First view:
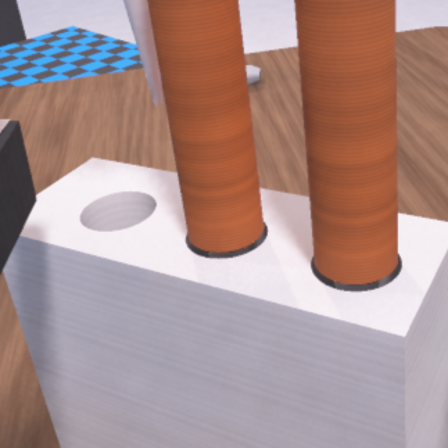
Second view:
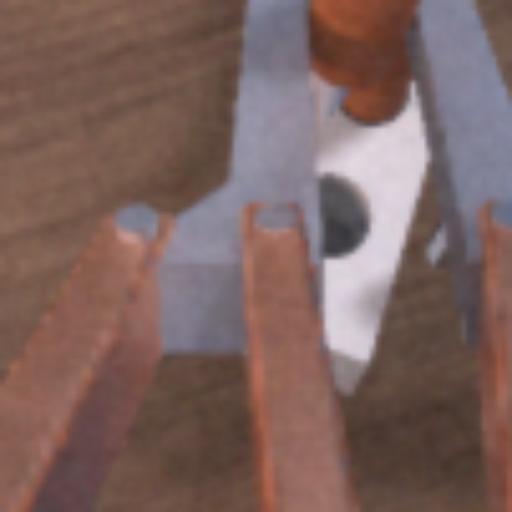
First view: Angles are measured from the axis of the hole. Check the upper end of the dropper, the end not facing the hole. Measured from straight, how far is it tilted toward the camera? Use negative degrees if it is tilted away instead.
3°
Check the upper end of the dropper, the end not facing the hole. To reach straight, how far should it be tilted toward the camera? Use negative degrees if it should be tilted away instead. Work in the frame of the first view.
-3°
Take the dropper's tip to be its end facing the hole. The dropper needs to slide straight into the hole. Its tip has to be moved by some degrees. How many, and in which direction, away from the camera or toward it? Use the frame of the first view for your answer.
3 degrees, toward the camera.
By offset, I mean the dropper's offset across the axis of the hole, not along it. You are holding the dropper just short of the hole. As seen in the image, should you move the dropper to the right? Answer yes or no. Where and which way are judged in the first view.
No
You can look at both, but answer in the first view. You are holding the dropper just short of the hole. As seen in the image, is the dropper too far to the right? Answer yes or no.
Yes
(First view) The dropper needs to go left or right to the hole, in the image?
Left
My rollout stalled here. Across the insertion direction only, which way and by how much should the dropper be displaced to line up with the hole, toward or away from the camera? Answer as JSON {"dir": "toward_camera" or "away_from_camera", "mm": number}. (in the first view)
{"dir": "away_from_camera", "mm": 3}
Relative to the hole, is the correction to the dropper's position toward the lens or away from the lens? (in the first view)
Away from the lens
